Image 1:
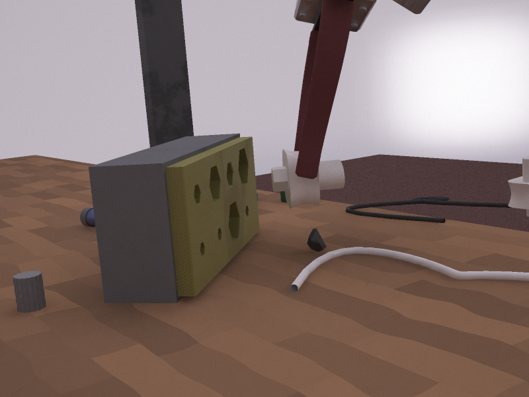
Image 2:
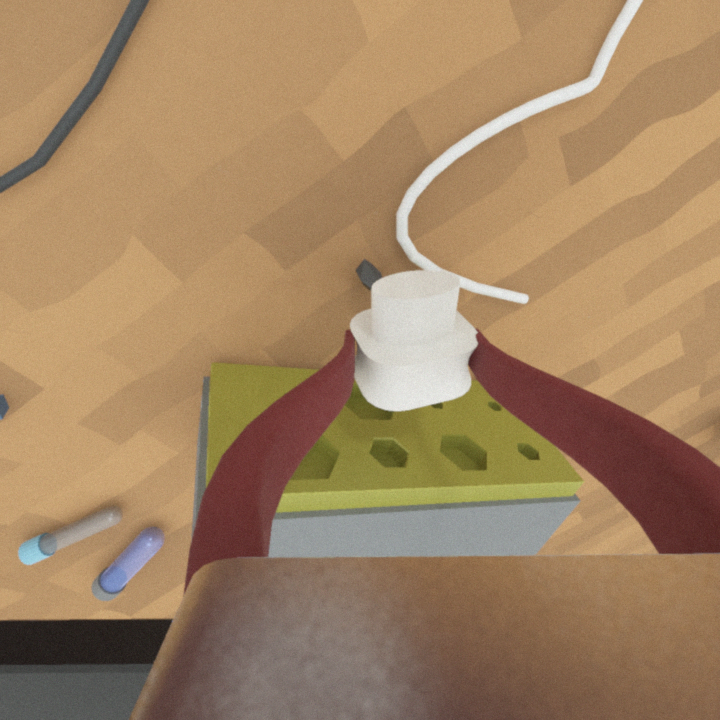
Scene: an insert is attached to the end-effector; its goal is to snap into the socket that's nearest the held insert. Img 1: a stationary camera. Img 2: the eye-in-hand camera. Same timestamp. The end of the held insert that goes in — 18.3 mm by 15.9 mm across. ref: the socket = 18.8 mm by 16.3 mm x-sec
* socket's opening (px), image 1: [230, 174]
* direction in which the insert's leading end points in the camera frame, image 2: [0.01, 0.80, 0.60]
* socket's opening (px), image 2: [389, 451]
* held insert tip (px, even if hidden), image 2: [408, 391]
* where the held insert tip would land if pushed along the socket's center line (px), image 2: [386, 443]
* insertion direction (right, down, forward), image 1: [-0.97, 0.04, 0.22]
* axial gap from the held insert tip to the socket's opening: 30.5 mm
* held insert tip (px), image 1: [272, 179]
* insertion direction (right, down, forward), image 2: [-0.27, 0.81, 0.52]
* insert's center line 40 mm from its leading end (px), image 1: [328, 174]
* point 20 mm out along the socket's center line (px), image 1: [257, 173]
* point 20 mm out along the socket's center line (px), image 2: [404, 418]
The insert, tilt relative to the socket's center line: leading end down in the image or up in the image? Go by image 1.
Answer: down
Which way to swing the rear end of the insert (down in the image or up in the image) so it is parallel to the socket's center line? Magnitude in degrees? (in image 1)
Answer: down, 2 deg
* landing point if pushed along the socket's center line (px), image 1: [230, 181]
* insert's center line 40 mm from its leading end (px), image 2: [414, 305]
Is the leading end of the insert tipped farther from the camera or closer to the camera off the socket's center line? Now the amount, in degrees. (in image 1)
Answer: closer, 16 deg
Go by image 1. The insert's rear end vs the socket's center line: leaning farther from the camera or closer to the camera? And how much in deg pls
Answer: farther, 16 deg
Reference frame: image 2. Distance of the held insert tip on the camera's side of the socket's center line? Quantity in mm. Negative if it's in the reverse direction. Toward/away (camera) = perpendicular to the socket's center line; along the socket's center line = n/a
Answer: -4.1
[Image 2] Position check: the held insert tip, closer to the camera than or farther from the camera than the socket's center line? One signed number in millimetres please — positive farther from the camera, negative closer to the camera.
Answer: 4.1
